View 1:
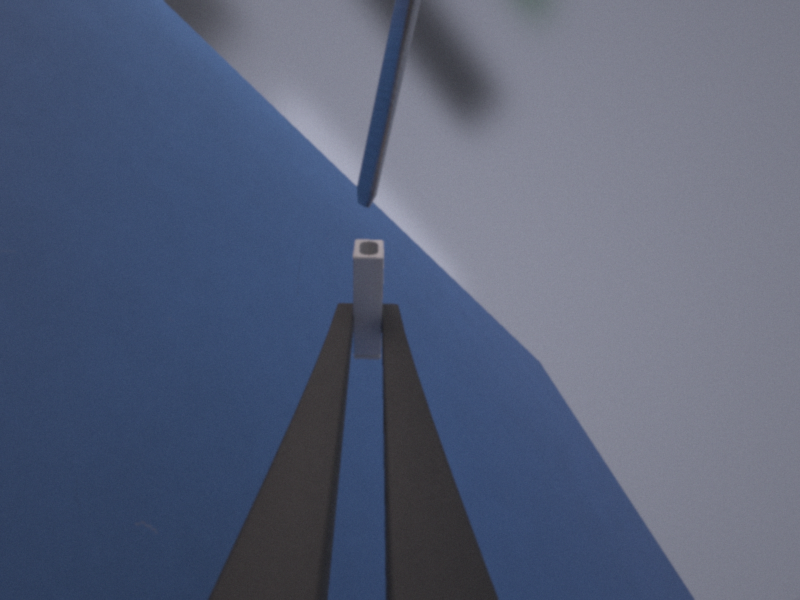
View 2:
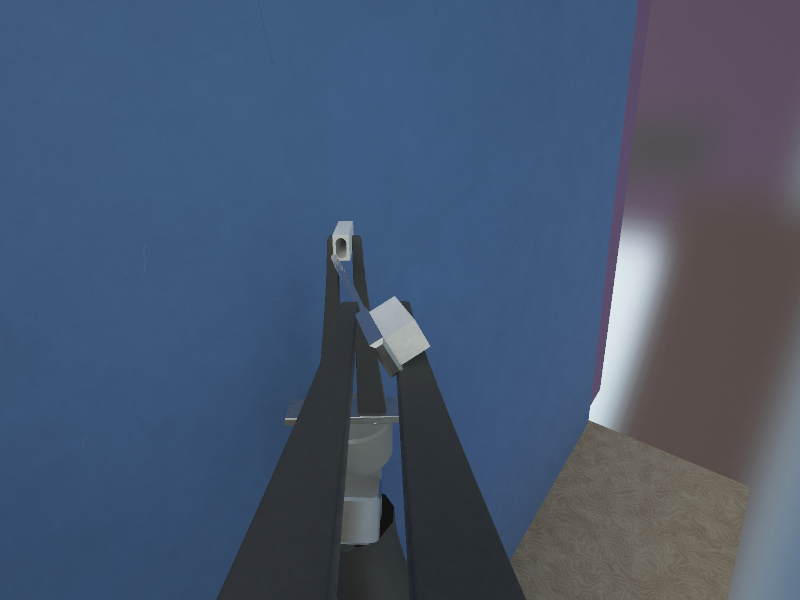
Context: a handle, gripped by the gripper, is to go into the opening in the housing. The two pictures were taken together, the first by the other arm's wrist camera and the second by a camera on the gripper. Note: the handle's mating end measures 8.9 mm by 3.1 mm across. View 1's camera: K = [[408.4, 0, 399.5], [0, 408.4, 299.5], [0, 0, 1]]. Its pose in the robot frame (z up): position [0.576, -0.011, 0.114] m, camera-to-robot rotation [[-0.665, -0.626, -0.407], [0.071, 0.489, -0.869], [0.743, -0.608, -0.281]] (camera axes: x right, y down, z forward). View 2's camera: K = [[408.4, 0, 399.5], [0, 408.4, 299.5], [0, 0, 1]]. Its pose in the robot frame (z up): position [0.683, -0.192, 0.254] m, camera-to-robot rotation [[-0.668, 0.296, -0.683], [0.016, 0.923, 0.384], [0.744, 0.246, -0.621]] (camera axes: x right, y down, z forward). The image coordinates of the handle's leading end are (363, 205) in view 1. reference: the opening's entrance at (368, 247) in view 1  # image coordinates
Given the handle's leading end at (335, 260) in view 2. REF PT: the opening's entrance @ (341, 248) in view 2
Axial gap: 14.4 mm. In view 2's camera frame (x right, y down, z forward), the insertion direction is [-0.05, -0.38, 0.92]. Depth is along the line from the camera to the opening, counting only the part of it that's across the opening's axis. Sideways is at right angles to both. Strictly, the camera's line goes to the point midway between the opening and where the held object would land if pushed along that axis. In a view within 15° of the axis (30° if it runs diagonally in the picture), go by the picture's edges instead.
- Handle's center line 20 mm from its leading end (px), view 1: (379, 133)
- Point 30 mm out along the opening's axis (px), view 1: (370, 147)
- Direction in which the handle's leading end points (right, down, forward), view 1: [-0.25, 0.89, 0.38]
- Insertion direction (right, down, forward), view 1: [-0.05, 0.87, 0.49]
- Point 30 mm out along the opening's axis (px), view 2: (335, 264)
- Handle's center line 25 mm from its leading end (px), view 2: (341, 271)
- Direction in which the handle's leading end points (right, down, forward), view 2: [-0.25, -0.29, 0.92]
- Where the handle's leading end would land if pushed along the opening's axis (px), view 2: (338, 253)
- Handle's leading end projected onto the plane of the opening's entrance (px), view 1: (363, 251)
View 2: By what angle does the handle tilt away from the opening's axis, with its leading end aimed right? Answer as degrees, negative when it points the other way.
-9.2
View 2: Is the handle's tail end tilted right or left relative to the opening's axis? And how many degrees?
9.2 degrees right
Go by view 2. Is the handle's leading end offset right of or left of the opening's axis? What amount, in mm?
1 mm left
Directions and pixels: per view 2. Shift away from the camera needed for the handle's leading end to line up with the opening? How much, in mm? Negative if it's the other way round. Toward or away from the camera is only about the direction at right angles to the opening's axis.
-3
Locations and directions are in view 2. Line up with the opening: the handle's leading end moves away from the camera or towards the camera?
Towards
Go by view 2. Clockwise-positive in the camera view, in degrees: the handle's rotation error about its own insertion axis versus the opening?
-29.0°
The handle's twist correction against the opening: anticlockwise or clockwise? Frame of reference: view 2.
The twist correction is clockwise.
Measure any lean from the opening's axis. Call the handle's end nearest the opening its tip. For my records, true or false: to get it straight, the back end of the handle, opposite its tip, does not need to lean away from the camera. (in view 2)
False
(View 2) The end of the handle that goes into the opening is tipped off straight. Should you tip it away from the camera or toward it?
toward
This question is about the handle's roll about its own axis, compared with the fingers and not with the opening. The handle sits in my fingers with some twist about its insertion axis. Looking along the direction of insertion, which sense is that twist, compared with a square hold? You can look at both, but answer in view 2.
Counterclockwise
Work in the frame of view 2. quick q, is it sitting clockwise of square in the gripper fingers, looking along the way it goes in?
no
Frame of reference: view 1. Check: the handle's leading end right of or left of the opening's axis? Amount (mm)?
2 mm left
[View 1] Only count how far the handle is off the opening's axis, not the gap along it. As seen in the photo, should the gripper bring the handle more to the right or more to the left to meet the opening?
It should bring it more to the right.
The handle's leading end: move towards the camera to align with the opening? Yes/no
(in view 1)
No
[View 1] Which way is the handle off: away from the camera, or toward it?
toward
